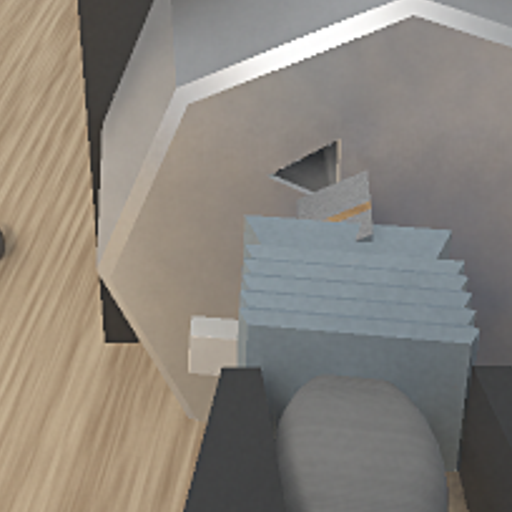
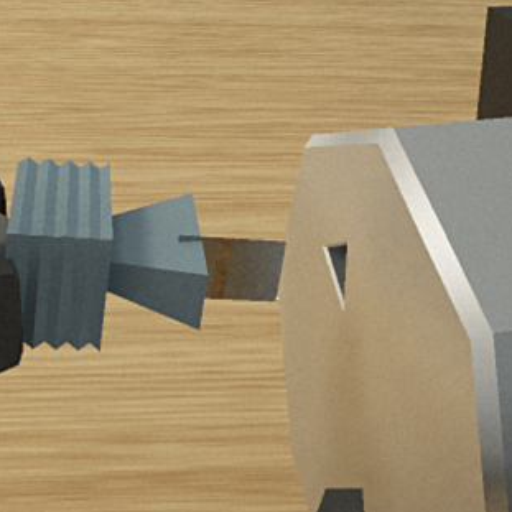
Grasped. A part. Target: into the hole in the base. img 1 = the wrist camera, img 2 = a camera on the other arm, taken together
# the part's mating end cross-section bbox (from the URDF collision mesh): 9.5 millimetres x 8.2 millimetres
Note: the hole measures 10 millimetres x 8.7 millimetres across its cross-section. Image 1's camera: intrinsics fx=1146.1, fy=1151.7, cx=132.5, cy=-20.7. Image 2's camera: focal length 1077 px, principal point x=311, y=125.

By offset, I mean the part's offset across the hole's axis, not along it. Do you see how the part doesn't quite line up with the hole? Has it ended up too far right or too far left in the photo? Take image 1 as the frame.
It's ended up too far right.
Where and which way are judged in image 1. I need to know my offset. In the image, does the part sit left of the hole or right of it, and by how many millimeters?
Right of it, 2.5 mm
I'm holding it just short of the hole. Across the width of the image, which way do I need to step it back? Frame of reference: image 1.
To the left.
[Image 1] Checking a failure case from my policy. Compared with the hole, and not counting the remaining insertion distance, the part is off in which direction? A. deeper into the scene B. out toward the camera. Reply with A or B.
B
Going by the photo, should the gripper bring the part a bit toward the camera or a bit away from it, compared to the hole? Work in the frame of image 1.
A bit away from the camera, 2.4 mm.
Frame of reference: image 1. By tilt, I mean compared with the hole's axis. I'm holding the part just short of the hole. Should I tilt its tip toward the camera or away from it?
Toward the camera.
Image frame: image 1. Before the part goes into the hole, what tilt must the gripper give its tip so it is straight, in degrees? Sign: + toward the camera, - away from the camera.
+9°
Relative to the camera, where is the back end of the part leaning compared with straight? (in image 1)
Toward the camera
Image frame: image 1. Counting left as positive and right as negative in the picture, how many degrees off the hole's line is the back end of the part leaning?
6°
